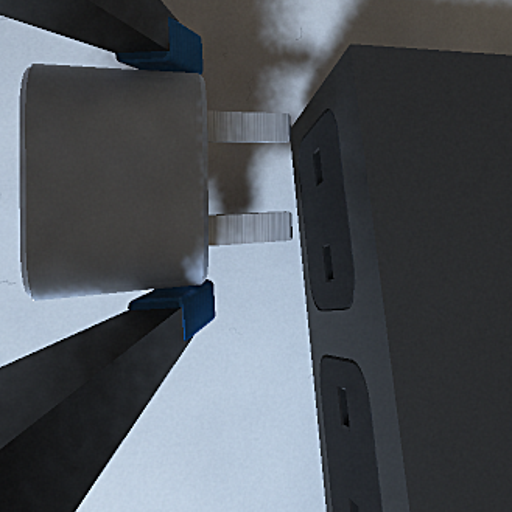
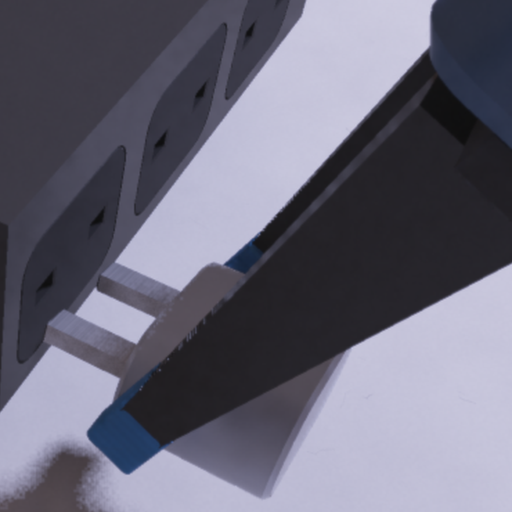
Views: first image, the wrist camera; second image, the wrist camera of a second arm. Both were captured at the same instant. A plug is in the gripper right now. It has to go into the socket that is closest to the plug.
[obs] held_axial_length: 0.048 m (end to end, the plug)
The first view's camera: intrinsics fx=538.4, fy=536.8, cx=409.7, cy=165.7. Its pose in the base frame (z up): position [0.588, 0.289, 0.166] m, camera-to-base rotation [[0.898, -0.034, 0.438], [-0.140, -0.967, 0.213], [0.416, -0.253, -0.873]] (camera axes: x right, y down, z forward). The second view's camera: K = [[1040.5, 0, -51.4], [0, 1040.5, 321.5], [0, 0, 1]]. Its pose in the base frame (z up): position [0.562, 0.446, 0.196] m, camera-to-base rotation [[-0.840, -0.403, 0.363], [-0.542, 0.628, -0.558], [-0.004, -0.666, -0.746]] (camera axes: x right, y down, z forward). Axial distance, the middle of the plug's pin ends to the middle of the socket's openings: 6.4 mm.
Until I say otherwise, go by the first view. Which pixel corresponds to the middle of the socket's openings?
(322, 214)

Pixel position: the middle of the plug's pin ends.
(289, 176)

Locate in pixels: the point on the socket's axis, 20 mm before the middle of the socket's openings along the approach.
(230, 221)

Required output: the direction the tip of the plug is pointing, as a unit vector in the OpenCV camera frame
[0.90, -0.01, 0.43]

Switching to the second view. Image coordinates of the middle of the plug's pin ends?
(78, 298)

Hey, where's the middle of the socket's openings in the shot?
(72, 255)

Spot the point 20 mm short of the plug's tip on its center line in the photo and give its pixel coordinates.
(171, 342)

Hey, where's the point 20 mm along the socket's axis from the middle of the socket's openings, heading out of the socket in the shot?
(163, 294)

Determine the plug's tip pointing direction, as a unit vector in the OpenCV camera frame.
[-0.83, -0.42, 0.38]

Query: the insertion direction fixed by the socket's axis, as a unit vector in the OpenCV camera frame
[-0.84, -0.40, 0.36]

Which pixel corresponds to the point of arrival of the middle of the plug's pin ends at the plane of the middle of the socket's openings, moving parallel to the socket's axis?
(49, 286)

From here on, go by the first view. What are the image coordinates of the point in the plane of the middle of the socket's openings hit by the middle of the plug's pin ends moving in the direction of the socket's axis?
(317, 175)

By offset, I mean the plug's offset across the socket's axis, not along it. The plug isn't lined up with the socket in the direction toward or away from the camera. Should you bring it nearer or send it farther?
Nearer

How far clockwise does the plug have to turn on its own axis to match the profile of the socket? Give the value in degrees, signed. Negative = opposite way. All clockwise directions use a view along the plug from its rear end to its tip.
-13.3

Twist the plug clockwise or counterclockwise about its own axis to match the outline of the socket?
counterclockwise

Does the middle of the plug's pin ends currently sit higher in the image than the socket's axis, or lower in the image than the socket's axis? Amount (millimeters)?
8.8 mm higher

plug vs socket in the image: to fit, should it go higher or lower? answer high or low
low

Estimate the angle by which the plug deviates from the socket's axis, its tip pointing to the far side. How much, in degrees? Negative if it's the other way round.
-0.2
